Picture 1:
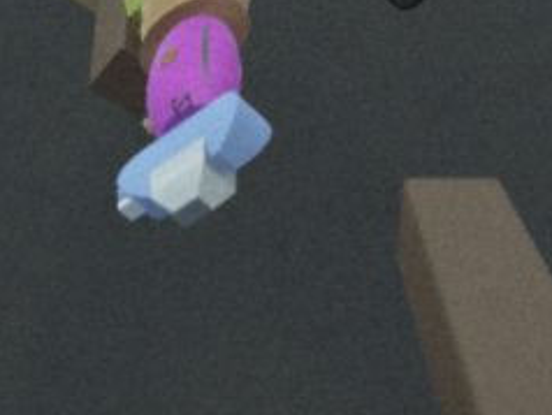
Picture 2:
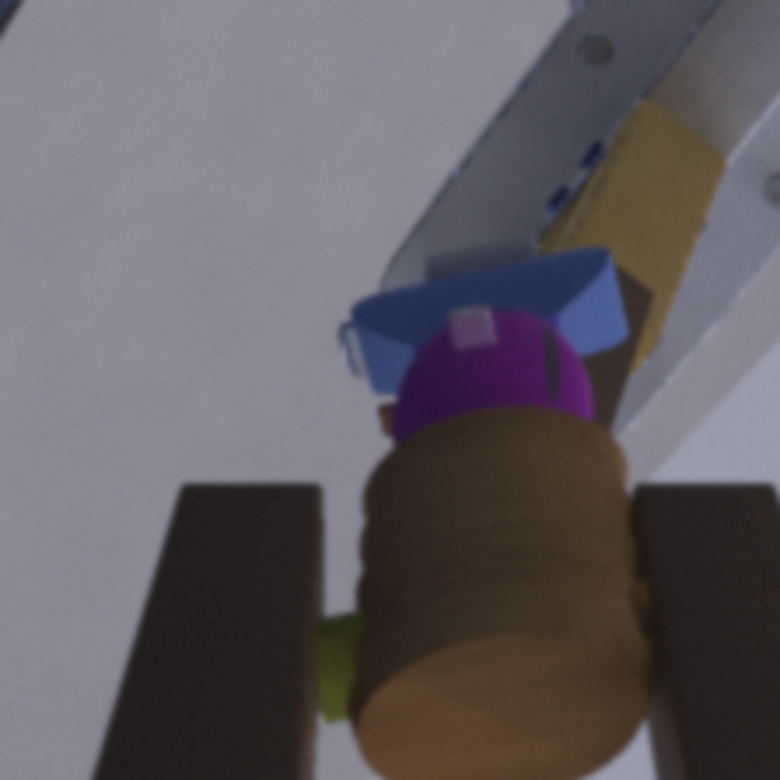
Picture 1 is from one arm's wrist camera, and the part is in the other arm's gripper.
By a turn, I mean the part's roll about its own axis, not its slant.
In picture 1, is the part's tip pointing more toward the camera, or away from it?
Toward

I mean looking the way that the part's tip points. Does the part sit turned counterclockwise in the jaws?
Yes

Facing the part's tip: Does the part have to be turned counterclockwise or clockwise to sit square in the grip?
Counterclockwise

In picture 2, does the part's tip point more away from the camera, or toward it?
Away
